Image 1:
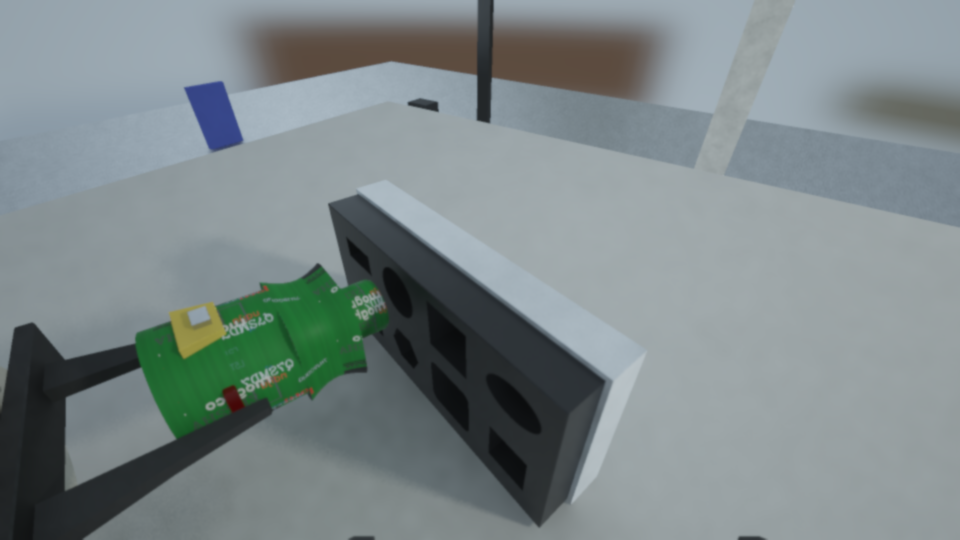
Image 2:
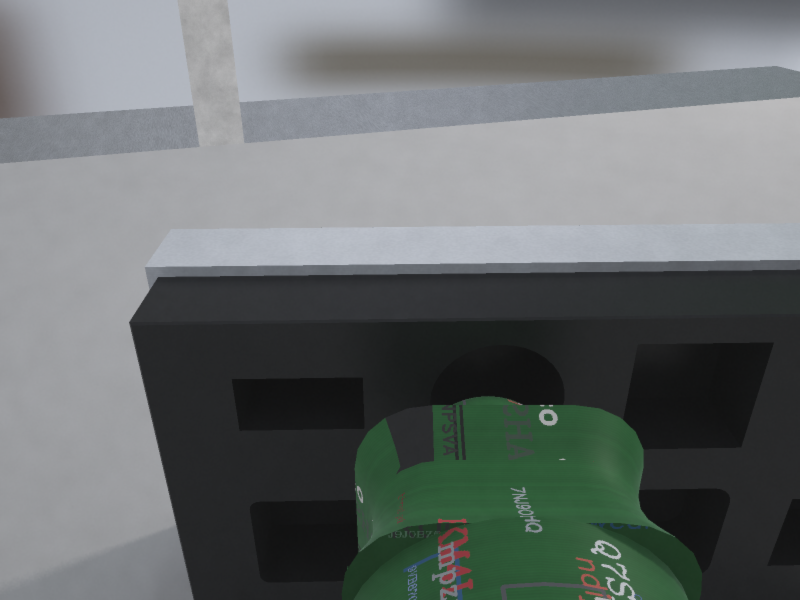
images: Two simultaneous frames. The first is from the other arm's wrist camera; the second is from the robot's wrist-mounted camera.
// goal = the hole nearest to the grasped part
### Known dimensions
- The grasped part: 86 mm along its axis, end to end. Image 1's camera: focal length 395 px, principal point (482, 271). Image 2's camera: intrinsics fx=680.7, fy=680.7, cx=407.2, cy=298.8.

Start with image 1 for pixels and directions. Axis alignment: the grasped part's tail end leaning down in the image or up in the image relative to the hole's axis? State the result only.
up
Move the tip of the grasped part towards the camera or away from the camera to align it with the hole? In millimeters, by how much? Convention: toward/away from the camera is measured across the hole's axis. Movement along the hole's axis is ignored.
towards, 5.2 mm
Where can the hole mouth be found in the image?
(397, 292)
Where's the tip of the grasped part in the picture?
(376, 303)
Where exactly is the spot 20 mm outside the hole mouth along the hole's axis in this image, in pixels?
(359, 310)
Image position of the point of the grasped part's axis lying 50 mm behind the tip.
(268, 348)
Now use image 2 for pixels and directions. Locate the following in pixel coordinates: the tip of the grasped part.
(484, 448)
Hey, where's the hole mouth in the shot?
(497, 401)
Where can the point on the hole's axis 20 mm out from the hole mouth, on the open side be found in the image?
(512, 469)
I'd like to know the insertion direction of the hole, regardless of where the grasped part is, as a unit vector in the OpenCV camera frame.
[-0.03, -0.49, 0.87]
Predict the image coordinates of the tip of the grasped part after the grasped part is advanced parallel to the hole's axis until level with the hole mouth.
(478, 416)
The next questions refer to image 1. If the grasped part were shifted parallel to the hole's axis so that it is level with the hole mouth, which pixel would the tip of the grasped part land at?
(394, 294)
